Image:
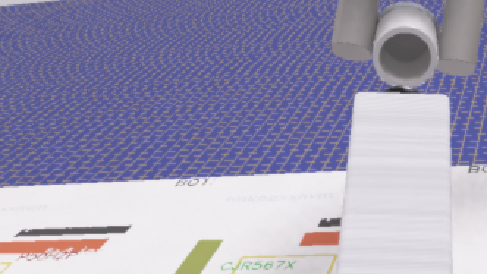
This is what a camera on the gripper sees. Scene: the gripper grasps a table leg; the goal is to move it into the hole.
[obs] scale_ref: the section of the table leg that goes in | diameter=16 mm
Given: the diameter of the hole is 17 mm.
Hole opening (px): (405, 57)
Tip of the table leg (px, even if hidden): (401, 113)
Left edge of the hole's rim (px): (379, 56)
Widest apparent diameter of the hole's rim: 52 px
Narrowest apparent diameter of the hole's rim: 49 px
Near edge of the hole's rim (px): (406, 32)
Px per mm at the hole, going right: 3.1
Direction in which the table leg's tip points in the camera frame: [-0.01, -0.30, 0.95]
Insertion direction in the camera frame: [0.00, -0.39, 0.92]
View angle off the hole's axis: 18°
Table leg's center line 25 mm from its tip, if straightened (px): (400, 151)
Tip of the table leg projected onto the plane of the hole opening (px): (404, 57)

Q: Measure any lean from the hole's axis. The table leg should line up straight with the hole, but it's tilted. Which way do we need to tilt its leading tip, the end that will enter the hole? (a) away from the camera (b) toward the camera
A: b

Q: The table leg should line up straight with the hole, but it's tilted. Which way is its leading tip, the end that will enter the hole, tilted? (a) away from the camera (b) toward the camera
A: a
